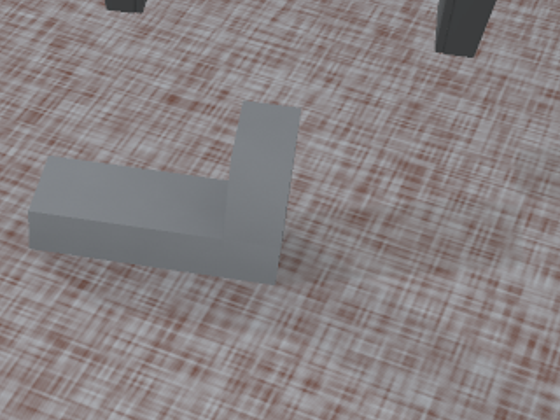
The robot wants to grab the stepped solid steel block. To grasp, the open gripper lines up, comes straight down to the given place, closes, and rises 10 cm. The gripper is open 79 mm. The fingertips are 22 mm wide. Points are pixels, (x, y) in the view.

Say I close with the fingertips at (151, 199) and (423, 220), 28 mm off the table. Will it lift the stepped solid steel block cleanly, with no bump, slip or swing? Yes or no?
Yes
